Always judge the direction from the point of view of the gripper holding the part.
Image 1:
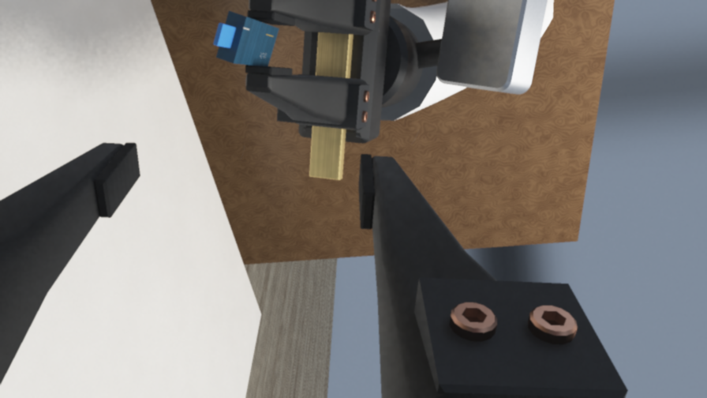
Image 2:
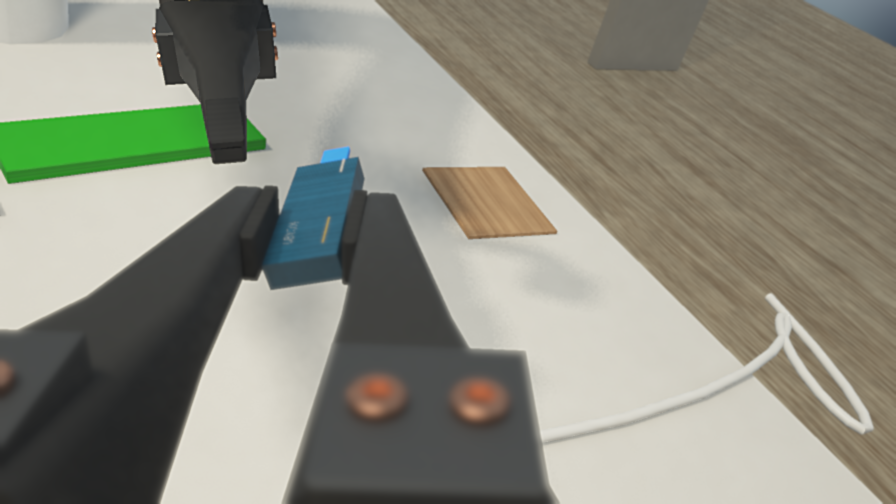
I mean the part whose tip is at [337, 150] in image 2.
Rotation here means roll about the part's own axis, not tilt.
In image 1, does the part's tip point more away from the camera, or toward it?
toward
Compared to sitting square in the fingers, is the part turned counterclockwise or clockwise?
counterclockwise
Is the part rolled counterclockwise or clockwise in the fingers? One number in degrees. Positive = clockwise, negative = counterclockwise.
-14
